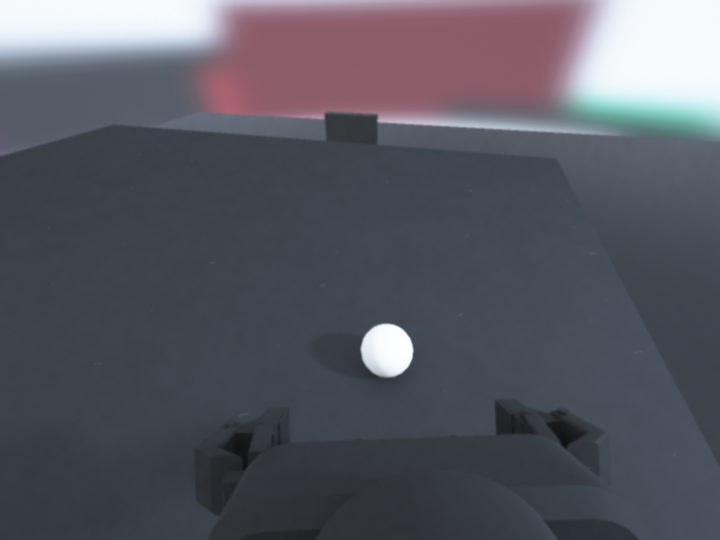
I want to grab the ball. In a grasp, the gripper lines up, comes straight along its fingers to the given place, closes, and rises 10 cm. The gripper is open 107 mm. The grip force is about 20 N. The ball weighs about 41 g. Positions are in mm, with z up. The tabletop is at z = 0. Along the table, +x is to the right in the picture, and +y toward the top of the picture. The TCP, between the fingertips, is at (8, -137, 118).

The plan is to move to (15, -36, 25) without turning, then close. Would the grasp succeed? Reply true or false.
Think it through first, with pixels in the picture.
Open fingertips: (332, 359) and (440, 355)
Their height above the table: 25 mm
Way in: clear.
The fingers overlap it by 20 mm from their tips.
Width at the pads: 48 mm
Once gripped, the pads press on it about 15° from head-on.
Weight: about 41 g
Center of mass: (386, 350)
The pads can hold that.
Answer: true

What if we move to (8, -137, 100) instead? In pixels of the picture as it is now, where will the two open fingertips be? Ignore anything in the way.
(295, 438) and (486, 431)

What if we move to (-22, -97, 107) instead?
(258, 367) and (422, 361)
